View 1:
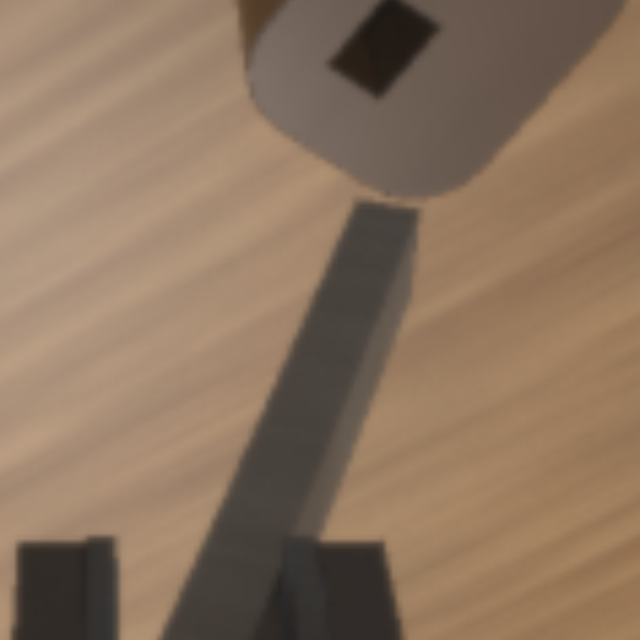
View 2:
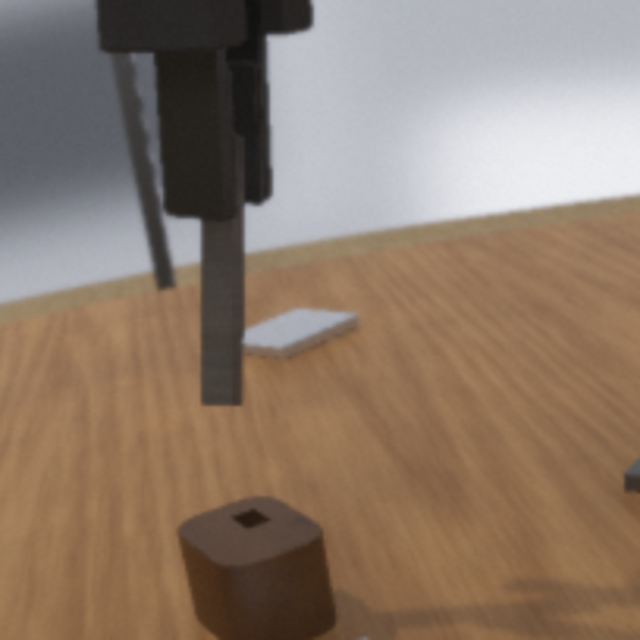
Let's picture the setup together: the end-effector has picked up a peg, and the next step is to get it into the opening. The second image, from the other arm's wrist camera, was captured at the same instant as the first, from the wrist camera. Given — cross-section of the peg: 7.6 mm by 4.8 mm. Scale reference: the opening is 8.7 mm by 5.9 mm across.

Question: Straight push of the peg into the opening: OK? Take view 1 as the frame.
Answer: Not yet. Swing the peg's back end 18 degrees to the right and 6 degrees further from the camera, pivoting on its tip. Turn it 35 degrees clockwise, as seen from its back end. Shift the peg 3.5 mm to the right and 2.6 mm nearer to the camera. Then guide it straight in.
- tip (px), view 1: (385, 245)
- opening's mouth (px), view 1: (384, 46)
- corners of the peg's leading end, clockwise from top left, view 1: (357, 196), (421, 207), (412, 293), (350, 282)
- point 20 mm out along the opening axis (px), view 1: (415, 170)
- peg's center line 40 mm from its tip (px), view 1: (241, 596)
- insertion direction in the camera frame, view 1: [0.01, -0.55, 0.84]
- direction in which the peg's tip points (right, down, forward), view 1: [0.33, -0.51, 0.79]
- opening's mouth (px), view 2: (250, 518)
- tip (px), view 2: (222, 405)
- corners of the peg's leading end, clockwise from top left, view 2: (200, 405), (213, 404), (243, 405), (231, 406)
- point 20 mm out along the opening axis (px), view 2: (234, 432)
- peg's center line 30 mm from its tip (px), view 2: (222, 263)
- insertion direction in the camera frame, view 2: [0.15, 0.88, 0.45]
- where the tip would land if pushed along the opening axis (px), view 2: (243, 512)
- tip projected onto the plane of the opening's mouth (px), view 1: (350, 81)
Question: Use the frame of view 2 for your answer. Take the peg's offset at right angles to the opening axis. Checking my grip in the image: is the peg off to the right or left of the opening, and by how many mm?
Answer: Left, 1.4 mm
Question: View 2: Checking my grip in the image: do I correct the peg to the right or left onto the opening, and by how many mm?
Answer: Right, 1.4 mm
